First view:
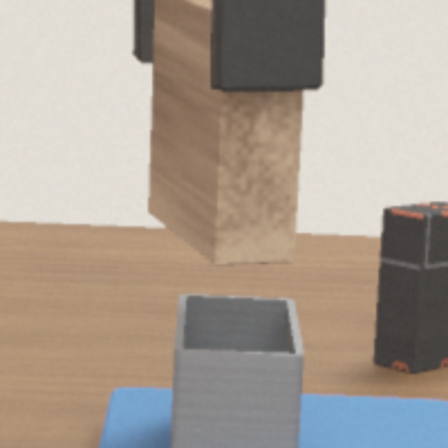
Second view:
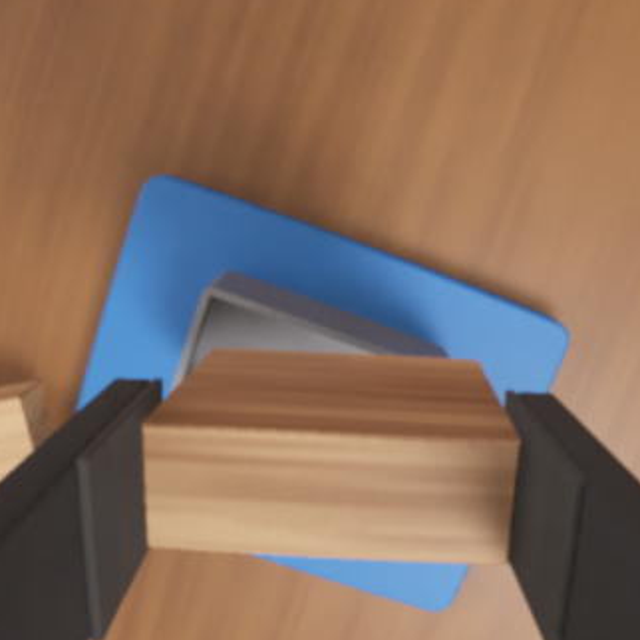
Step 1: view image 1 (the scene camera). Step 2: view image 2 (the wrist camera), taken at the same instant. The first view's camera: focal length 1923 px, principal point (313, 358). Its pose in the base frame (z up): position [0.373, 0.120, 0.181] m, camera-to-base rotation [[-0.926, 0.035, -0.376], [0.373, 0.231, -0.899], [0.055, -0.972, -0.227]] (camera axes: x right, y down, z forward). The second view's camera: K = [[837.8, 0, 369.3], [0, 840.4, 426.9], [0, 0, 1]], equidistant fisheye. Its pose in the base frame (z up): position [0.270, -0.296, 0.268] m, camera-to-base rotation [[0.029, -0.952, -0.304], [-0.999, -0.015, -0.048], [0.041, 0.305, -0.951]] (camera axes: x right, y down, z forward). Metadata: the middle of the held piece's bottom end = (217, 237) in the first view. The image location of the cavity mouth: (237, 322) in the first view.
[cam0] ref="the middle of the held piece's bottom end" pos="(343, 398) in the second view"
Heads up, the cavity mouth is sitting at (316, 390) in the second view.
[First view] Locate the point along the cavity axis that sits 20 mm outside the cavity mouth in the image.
(241, 238)
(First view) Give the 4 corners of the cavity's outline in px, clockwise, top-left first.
(186, 295), (286, 299), (295, 353), (182, 348)
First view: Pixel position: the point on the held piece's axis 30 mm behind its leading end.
(223, 109)
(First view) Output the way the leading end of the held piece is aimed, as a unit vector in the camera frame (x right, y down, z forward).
[-0.06, 0.96, 0.28]
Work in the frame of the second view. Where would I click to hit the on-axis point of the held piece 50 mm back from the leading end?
(329, 485)
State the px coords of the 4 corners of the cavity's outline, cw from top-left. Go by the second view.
(209, 295), (457, 384), (417, 481), (176, 397)
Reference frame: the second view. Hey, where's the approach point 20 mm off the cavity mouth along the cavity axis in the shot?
(314, 417)
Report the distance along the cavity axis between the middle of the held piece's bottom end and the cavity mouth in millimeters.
19 mm
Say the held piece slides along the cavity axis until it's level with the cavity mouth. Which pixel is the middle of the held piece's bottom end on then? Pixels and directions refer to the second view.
(342, 374)
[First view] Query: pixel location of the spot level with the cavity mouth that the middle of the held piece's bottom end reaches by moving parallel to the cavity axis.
(214, 317)
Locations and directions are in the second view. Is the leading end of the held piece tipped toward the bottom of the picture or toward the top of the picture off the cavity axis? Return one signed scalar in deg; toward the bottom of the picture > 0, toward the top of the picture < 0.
+1.2
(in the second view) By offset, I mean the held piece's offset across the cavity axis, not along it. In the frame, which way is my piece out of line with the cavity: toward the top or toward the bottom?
top
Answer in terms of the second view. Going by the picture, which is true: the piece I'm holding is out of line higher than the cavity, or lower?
higher
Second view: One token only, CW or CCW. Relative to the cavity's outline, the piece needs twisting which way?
CW
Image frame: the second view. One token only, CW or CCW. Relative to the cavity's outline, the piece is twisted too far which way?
CCW
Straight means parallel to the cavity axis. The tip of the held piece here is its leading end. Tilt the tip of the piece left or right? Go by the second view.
Left
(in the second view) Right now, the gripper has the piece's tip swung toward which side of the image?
Right
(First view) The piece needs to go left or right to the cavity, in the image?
Right
